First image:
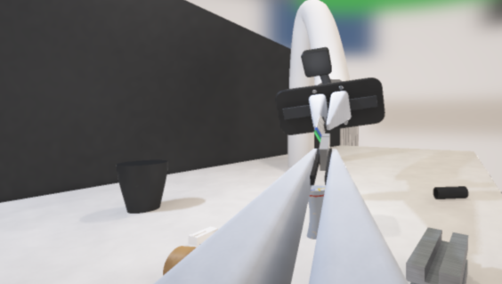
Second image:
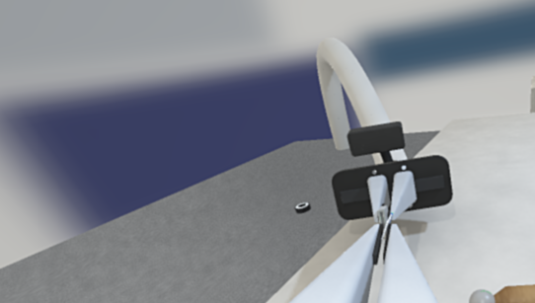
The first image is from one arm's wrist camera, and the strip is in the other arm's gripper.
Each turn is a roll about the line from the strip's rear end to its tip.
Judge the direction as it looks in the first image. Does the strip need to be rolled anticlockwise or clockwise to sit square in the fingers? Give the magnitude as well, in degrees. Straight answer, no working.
19° clockwise

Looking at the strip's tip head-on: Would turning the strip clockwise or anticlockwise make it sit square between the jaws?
Clockwise

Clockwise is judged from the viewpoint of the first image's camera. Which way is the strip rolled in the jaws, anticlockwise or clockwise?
Anticlockwise

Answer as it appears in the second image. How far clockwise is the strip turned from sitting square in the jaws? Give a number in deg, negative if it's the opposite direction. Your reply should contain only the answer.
19
